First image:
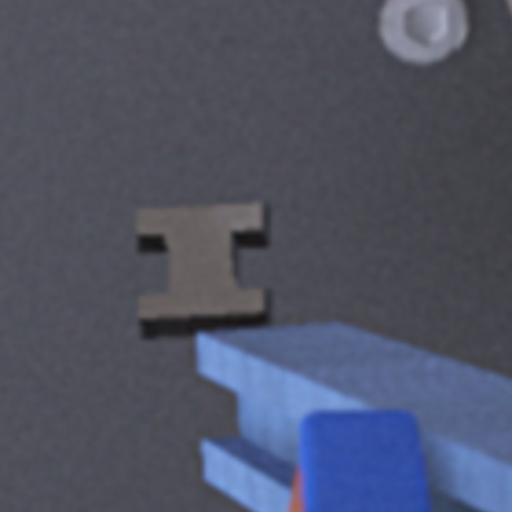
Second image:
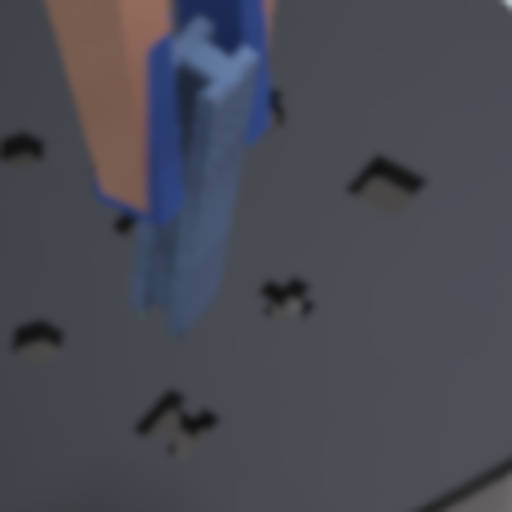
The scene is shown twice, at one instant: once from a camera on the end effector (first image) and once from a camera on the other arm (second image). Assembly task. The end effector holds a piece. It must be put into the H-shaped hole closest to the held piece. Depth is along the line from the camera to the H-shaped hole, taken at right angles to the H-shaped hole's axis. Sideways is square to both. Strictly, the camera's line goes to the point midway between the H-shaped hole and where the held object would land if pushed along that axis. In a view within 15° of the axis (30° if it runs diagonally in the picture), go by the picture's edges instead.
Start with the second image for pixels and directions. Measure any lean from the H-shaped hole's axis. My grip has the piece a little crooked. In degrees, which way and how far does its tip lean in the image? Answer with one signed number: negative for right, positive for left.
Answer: 4°
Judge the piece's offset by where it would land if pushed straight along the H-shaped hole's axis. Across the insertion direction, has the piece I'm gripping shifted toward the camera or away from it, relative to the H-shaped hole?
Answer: It has shifted toward the camera.
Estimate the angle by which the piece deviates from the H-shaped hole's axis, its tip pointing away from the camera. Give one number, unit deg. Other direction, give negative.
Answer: 12
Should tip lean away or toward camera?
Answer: toward
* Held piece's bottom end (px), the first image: (269, 398)
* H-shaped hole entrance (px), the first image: (205, 271)
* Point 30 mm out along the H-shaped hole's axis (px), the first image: (255, 404)
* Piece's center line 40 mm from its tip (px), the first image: (497, 507)
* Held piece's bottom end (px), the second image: (173, 302)
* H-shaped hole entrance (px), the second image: (176, 423)
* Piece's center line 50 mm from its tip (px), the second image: (198, 110)
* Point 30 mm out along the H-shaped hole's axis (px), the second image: (174, 297)
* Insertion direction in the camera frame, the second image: [-0.05, 0.60, 0.80]
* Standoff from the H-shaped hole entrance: 30.1 mm
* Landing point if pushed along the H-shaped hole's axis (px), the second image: (175, 428)
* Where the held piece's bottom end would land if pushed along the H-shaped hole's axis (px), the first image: (216, 266)
